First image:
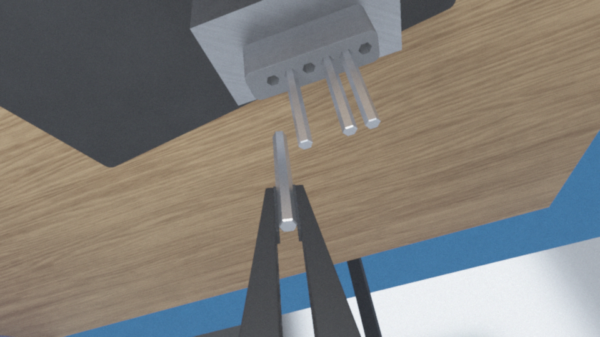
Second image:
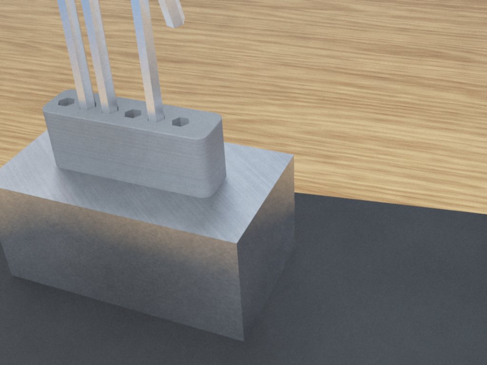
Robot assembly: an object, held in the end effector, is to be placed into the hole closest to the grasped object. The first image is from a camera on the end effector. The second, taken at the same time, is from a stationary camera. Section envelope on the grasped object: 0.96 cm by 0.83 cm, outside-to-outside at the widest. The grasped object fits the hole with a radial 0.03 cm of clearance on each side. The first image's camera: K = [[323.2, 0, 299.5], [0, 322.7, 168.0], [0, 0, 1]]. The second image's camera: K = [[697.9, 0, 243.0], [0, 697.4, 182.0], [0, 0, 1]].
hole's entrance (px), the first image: (273, 80)
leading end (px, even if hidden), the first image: (279, 136)
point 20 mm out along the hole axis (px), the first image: (275, 97)
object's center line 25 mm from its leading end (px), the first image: (281, 156)
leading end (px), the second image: (176, 22)
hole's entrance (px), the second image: (180, 121)
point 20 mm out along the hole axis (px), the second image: (176, 88)
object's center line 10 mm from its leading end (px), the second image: (170, 6)
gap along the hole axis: 54.5 mm
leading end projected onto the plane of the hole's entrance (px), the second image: (187, 119)
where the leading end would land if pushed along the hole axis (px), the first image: (271, 84)
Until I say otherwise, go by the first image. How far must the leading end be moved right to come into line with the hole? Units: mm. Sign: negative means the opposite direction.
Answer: +1.5
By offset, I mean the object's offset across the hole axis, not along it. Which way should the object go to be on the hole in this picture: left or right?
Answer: right
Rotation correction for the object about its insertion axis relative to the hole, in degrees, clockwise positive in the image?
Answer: -16
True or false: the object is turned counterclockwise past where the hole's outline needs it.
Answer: False
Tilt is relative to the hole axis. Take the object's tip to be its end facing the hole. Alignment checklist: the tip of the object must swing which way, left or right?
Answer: left
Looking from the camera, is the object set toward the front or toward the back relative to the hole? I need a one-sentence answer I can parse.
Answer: It is set toward the back.
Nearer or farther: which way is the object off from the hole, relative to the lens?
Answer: Farther
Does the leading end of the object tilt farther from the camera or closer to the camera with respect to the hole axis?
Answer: farther
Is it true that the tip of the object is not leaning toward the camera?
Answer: Yes
